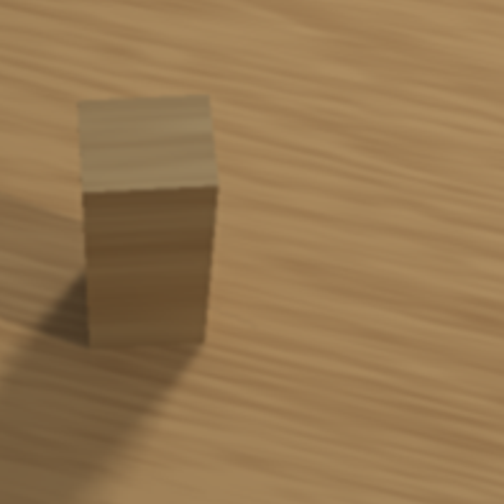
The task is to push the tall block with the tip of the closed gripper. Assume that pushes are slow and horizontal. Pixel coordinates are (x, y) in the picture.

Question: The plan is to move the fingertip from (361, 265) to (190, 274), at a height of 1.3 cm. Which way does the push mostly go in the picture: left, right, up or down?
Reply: left

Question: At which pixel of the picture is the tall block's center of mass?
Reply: (145, 230)

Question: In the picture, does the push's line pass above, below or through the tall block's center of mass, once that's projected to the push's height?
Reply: Through it

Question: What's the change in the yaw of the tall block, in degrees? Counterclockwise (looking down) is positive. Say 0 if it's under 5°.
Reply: 0
